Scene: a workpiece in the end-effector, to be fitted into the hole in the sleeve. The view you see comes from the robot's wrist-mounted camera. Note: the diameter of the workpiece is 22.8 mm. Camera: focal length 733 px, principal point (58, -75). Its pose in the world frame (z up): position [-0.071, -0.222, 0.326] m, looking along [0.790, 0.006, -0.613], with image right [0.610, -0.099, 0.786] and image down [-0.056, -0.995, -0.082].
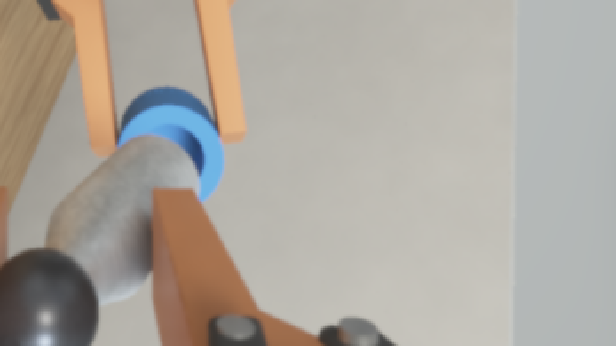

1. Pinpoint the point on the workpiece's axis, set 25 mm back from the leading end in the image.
(118, 221)

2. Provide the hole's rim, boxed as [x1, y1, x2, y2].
[135, 124, 204, 192]

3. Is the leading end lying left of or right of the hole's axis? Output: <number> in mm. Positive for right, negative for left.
-4.7

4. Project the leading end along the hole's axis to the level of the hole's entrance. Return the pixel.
(152, 110)

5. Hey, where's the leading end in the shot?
(155, 178)

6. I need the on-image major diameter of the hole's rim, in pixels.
70

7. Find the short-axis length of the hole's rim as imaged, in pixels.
67

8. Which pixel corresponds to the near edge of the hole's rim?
(167, 124)

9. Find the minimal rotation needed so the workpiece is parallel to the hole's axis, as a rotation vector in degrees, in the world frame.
[-1, 20, -2]

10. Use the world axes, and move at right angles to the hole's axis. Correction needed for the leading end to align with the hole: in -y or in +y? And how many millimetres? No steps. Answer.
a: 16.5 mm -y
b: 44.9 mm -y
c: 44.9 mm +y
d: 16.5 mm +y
a

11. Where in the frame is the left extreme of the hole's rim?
(135, 160)

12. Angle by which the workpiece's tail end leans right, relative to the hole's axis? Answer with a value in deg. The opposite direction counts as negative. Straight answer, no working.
-20

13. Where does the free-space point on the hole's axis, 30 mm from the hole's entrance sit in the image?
(173, 190)

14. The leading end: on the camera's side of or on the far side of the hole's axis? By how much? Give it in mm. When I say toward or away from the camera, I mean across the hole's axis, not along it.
16.4 mm to the camera's side

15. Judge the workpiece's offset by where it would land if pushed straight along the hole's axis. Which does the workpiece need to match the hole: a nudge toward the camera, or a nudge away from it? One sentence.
It needs a nudge away from the camera.

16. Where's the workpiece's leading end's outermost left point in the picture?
(115, 174)

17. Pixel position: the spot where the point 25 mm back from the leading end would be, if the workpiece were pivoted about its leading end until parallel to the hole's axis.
(157, 218)

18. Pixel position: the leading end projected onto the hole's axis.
(180, 243)

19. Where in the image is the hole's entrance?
(170, 158)

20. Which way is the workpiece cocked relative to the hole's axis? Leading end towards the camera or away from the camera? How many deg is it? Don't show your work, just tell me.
2 degrees towards

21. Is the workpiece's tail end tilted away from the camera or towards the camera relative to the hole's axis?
away

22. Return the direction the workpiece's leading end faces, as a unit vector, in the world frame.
[0.98, 0.03, -0.19]

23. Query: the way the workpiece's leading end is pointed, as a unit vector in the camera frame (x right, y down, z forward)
[0.44, -0.07, 0.89]

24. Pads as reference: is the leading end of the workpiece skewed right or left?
right
